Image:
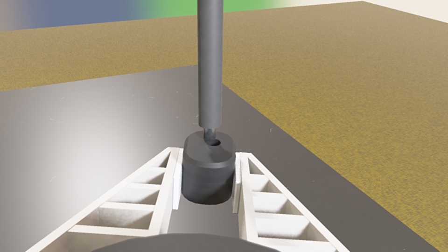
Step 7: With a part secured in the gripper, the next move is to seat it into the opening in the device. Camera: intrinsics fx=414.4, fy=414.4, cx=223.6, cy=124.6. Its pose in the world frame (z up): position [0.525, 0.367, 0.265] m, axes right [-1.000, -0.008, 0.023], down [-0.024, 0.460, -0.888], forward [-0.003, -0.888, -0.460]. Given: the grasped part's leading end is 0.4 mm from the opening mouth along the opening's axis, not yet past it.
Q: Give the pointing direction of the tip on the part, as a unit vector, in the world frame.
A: [-0.01, 0.07, -1.00]

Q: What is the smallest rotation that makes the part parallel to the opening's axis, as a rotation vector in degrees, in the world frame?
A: [-4, -4, 0]

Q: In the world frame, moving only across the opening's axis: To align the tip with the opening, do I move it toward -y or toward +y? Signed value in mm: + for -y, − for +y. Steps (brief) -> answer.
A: Move to the right ≈ 1.4 mm, along [-1.00, 0.00, -0.06]
Move away from the viewer ≈ -1.9 mm, along [0.00, -1.00, 0.00]
y: 1.4 × 0.0 + -1.9 × -1.0 = 1.9 mm
Answer: -1.9

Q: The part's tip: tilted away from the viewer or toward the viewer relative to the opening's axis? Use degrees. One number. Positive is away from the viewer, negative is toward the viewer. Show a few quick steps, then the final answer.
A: If it were straight, the part would be seen about 61° from end-on
It's seen about 65° from end-on
Its back end leans 65 - 61 = 4° away from the viewer, so its tip points toward the viewer
Answer: -4

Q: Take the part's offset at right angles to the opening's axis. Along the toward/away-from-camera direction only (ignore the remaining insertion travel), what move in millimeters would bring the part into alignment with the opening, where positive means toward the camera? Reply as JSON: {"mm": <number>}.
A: {"mm": 1.9}

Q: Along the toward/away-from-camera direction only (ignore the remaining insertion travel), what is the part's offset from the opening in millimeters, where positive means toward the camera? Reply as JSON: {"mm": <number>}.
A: {"mm": -1.9}

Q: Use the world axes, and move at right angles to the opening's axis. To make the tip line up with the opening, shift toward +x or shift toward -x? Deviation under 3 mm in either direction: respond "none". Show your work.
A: Move to the right ≈ 1.4 mm, along [-1.00, 0.00, -0.06]
Move away from the viewer ≈ -1.9 mm, along [0.00, -1.00, 0.00]
x: 1.4 × -1.0 + -1.9 × 0.0 = -1.4 mm
Answer: none

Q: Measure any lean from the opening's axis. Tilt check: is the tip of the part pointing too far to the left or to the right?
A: right
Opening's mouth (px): (213, 142)
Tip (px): (209, 138)
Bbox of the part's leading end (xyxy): [203, 135, 216, 141]
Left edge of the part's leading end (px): (203, 138)
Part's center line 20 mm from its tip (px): (210, 84)
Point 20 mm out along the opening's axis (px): (217, 89)
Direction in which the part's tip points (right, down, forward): [-0.02, 0.92, 0.40]
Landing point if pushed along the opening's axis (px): (209, 139)
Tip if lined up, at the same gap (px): (213, 141)
